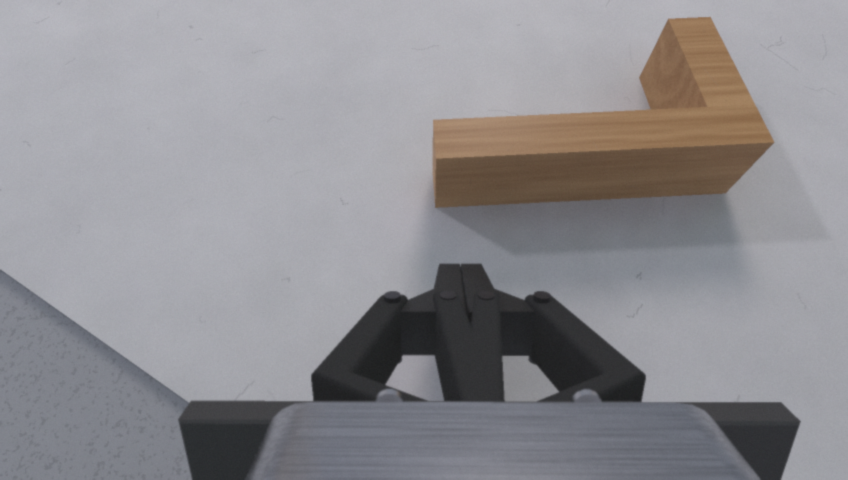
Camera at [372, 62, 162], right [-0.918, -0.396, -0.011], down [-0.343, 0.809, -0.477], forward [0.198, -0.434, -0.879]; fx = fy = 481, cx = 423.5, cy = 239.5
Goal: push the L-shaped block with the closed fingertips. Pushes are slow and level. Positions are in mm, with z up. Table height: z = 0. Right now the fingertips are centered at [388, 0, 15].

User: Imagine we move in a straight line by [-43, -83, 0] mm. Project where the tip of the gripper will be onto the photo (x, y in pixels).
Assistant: [641, 142]

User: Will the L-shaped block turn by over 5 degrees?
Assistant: No.

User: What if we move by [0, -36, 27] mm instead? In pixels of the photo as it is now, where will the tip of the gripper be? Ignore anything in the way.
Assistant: [505, 151]

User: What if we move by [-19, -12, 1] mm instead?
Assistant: [527, 271]

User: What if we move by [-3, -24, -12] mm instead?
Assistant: [488, 243]
